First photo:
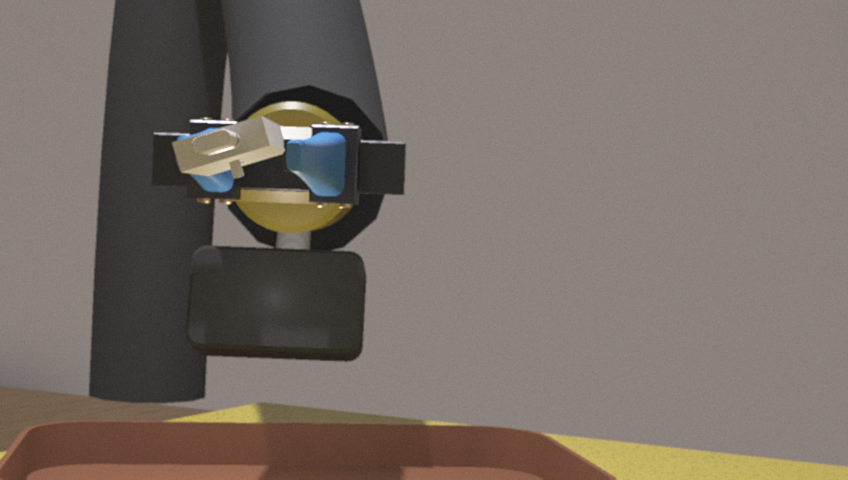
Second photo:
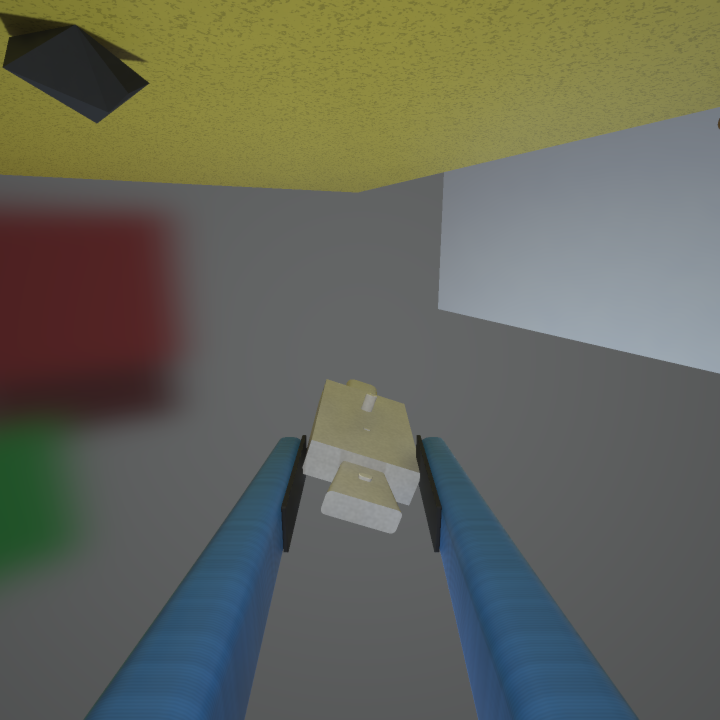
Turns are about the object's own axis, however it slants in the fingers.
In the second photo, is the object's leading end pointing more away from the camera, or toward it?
Away
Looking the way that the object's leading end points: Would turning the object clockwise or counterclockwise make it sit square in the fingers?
Counterclockwise
